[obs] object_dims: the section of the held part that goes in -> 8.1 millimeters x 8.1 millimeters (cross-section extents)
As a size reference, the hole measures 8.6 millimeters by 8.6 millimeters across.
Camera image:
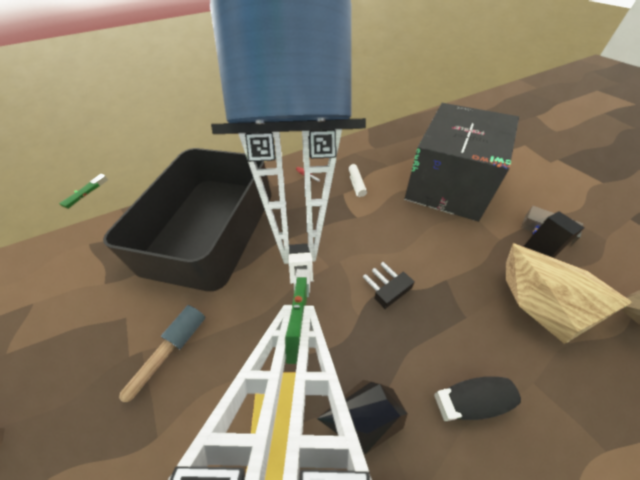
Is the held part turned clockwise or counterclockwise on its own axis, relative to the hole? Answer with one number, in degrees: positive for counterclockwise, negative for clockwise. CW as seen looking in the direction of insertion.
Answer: -3
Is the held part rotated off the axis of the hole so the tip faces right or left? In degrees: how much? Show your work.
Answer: Tip at (303, 274)
50 mm back along its center line: (295, 327)
If it were straight, that would be at (309, 314)
The difference has a component of 14.8 px left
At about 2.24 px/mm, that's 14.8 / 2.24 = 6.6 mm
Its rear end leans asin(6.6 / 50) = 8° that way, so its tip points right
=> 8° right
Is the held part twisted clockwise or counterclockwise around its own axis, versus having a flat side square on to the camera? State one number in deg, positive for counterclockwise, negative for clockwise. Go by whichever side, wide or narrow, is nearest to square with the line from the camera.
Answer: 8
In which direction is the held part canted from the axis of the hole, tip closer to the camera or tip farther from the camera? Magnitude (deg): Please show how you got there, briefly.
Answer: If it were straight, the held part would be seen about 21° from end-on
It's seen about 28° from end-on
Its rear end leans 28 - 21 = 7° farther from the camera, so its tip points closer to the camera
=> 7° closer
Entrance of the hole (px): (301, 271)
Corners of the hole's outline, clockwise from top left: (294, 265), (307, 264), (308, 277), (294, 278)
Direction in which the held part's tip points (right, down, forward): [0.02, -0.36, 0.93]
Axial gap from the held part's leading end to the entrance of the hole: 5.9 mm
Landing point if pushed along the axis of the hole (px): (303, 271)
